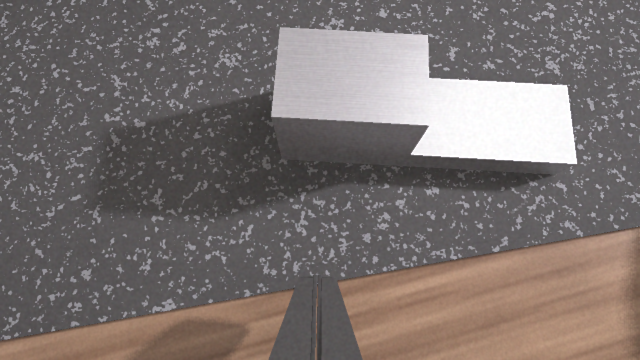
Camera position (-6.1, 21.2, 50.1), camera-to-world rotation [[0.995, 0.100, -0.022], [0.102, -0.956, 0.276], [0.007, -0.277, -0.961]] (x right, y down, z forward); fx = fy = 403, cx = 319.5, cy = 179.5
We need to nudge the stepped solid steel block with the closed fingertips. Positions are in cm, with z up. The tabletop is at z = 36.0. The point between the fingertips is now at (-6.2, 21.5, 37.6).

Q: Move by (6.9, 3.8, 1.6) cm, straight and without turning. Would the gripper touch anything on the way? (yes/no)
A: no

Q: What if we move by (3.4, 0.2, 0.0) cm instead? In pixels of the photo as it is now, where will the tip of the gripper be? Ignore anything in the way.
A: (429, 293)

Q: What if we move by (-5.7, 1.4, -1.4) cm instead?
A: (159, 228)
